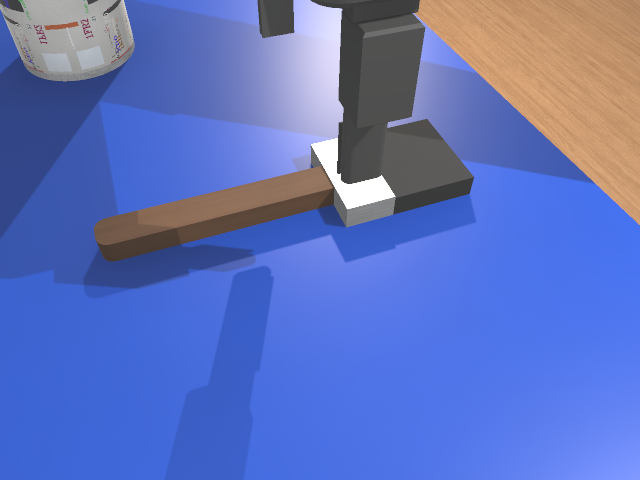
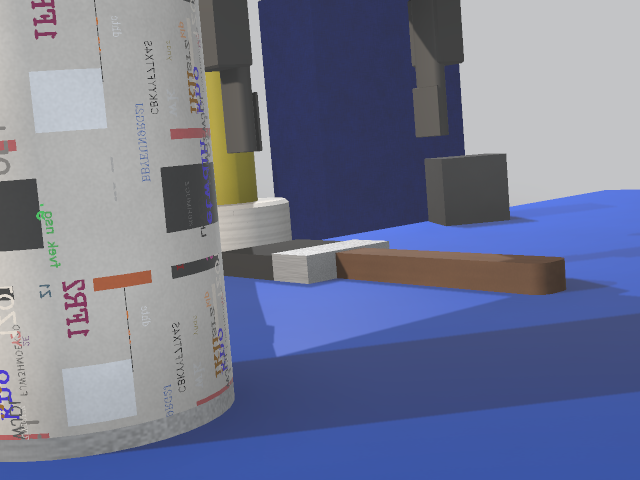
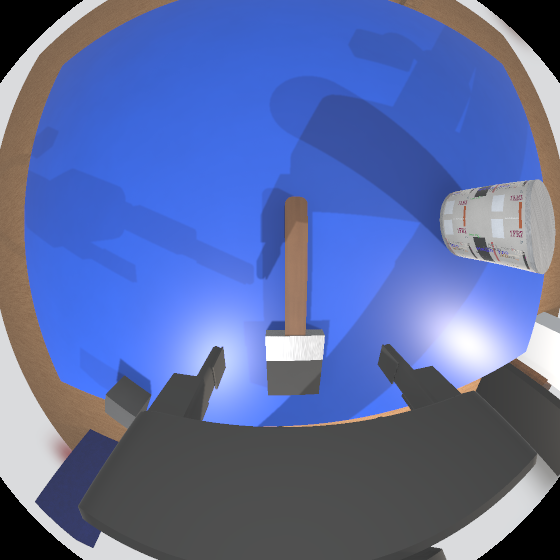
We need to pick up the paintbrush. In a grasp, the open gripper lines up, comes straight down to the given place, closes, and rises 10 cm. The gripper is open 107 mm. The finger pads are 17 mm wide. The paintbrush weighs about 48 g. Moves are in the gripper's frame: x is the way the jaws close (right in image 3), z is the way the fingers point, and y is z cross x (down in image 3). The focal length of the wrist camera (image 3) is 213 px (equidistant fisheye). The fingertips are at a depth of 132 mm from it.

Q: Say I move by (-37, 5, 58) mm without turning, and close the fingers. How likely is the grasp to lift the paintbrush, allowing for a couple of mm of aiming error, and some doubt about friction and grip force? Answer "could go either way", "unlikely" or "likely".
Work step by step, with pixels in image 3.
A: Open fingertips: (202, 326) and (316, 329)
Their height above the table: 4 mm
Way in: a finger hits the paintbrush at (317, 335).
Answer: unlikely
